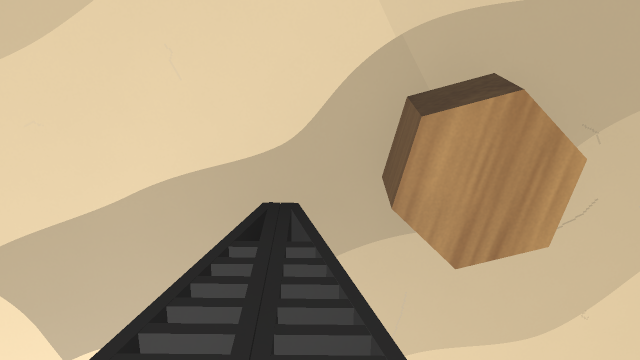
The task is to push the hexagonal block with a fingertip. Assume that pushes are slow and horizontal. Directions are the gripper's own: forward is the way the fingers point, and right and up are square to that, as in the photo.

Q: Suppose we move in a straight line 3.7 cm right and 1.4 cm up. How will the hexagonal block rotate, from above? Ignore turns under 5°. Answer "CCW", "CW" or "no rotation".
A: no rotation
